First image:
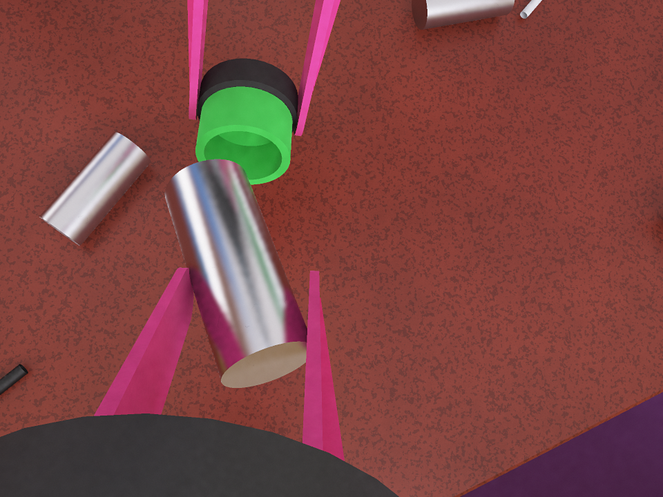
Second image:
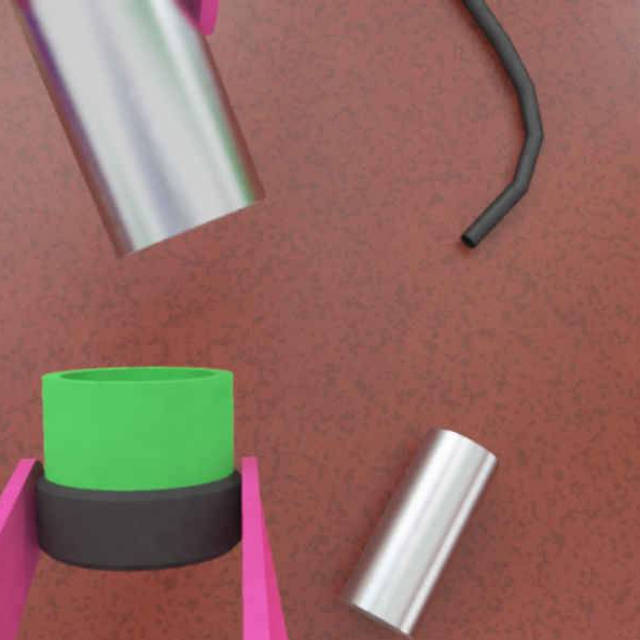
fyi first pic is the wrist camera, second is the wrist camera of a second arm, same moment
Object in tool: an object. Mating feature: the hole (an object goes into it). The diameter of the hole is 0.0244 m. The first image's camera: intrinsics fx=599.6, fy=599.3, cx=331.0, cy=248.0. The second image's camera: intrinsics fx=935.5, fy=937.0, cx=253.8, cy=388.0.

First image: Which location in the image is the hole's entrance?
(243, 156)

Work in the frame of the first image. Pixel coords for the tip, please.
(206, 187)

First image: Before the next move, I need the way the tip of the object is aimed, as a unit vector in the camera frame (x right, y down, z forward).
[-0.36, -0.81, 0.46]

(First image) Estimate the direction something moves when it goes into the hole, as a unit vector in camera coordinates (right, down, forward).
[0.01, -0.87, 0.50]

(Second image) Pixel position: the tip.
(192, 228)

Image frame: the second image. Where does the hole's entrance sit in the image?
(138, 374)

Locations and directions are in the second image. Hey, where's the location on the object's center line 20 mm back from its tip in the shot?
(137, 92)

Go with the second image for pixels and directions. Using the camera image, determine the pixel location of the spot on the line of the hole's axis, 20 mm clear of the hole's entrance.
(136, 246)

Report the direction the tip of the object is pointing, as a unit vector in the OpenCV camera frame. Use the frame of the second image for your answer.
[0.37, 0.91, 0.17]

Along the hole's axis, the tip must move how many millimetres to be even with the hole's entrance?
21.8 mm

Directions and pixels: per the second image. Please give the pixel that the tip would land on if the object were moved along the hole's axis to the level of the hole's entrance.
(194, 381)

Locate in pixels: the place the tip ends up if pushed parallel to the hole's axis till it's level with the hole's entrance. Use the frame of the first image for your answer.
(215, 127)

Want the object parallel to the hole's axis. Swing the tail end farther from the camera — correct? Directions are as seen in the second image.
Yes

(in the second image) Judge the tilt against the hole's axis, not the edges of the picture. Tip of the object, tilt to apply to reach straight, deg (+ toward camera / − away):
3°

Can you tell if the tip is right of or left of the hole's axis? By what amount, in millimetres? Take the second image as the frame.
8.4 mm right

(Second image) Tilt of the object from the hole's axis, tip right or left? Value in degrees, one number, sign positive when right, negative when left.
22

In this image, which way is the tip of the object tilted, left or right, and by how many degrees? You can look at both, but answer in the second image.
Right, 22 degrees

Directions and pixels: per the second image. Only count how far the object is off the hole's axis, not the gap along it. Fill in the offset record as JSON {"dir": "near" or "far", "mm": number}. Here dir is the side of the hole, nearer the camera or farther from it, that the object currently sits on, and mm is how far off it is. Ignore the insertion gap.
{"dir": "near", "mm": 12.7}

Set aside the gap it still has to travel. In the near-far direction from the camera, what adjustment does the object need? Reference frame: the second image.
Move it farther from the camera.
